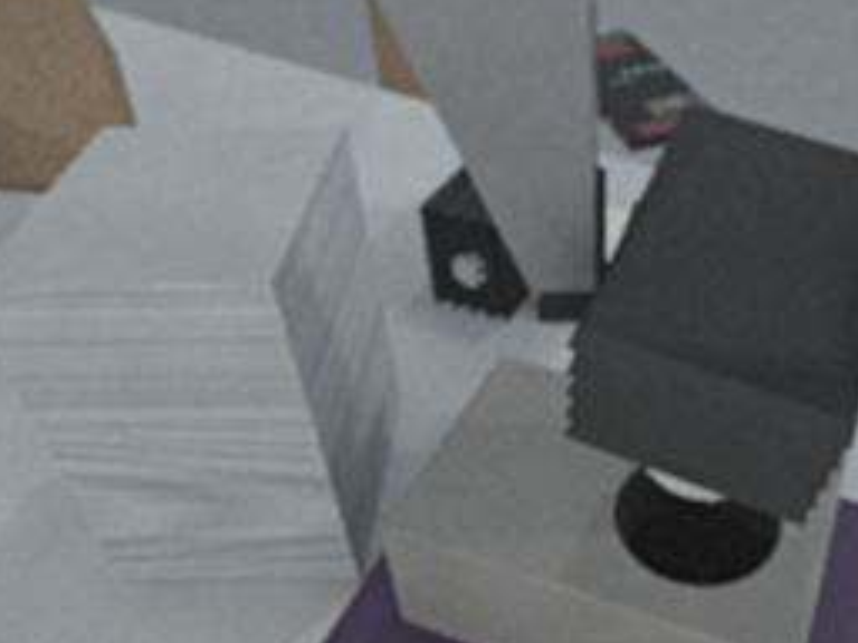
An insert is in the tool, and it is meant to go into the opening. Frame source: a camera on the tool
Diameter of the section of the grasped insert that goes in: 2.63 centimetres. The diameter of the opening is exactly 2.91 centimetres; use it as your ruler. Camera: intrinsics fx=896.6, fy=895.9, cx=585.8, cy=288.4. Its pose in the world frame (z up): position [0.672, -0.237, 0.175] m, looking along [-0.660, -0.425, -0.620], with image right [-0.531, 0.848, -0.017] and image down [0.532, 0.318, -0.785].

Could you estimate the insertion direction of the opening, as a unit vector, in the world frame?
[0.00, 0.00, -1.00]
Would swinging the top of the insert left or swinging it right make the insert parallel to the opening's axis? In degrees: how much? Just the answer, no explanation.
left, 5.3 degrees
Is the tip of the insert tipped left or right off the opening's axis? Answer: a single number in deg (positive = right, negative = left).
-5.3
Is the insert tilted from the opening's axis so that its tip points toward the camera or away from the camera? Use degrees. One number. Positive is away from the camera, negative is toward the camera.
15.2
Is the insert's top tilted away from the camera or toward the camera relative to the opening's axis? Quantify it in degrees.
toward, 15.2 degrees
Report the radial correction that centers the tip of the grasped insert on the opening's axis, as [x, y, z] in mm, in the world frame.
[5.9, 2.8, 0.0]
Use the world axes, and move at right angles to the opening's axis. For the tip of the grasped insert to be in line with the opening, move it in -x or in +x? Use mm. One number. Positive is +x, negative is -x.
5.9
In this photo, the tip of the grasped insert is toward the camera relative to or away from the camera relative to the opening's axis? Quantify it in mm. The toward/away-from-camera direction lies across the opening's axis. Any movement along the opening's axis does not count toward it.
away, 6.6 mm
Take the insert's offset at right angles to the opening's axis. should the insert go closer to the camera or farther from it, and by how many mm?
closer to the camera, 6.6 mm
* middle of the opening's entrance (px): (697, 513)
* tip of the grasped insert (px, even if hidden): (702, 434)
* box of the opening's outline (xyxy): [619, 454, 776, 582]
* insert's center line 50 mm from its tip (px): (753, 267)
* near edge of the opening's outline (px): (691, 581)
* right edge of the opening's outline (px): (776, 524)
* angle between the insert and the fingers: 16.1 degrees
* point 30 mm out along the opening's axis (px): (708, 399)
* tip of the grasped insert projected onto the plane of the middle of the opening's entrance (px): (698, 486)
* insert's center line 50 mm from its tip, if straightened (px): (724, 200)
